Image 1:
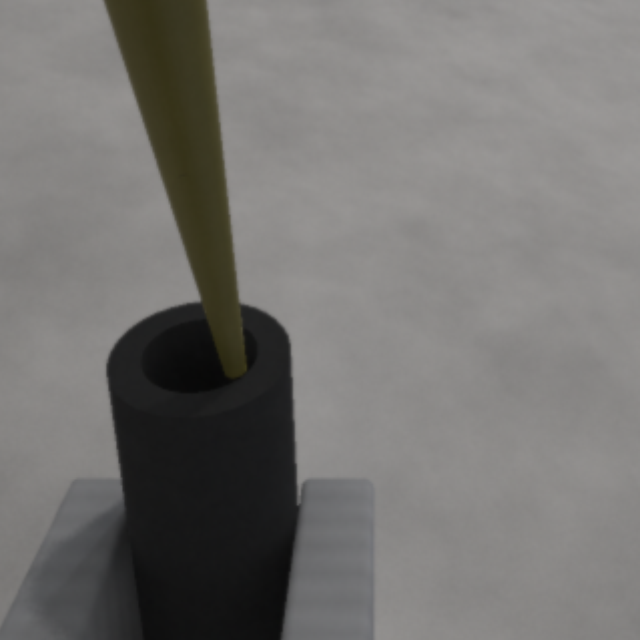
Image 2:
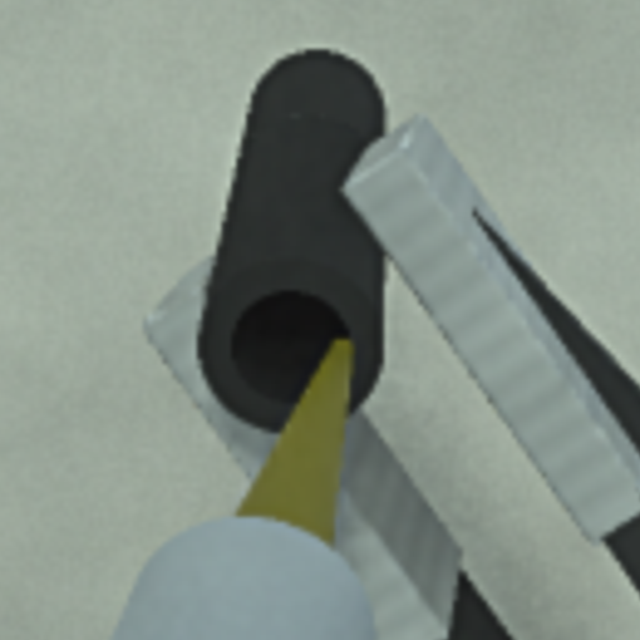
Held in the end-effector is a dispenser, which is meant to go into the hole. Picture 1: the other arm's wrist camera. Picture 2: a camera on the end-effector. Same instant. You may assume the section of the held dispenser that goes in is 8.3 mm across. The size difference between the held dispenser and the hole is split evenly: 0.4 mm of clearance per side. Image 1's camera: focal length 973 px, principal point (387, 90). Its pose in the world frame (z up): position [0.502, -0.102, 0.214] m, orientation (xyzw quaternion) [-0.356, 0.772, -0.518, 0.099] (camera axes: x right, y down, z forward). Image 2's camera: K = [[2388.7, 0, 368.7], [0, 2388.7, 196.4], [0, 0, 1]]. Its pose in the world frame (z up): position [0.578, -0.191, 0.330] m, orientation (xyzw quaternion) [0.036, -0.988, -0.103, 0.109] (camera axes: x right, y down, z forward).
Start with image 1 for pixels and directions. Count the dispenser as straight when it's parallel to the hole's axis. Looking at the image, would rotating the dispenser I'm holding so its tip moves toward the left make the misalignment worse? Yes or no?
No

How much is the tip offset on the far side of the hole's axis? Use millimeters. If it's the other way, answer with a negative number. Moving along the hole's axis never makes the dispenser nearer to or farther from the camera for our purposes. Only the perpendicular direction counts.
-2.9

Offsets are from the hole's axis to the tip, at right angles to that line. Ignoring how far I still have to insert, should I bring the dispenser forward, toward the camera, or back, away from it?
I should bring it back.

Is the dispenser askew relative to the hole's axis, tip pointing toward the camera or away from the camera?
toward

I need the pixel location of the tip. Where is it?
(235, 370)

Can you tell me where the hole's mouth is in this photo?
(200, 354)

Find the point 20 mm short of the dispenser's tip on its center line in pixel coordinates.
(184, 131)

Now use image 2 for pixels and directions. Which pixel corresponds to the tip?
(342, 349)

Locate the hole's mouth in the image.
(291, 347)

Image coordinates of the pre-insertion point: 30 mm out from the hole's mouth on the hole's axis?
(272, 510)

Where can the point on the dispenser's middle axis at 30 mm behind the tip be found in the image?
(282, 533)

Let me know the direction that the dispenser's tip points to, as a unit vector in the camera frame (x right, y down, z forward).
[0.12, -0.33, 0.94]

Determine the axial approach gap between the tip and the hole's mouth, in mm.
0.2 mm

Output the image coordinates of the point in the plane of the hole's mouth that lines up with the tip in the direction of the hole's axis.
(342, 348)

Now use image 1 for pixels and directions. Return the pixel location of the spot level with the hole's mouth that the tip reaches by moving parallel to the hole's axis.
(236, 373)

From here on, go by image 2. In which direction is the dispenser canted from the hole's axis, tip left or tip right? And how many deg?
right, 6 degrees

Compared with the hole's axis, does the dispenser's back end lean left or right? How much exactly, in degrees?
left, 6 degrees
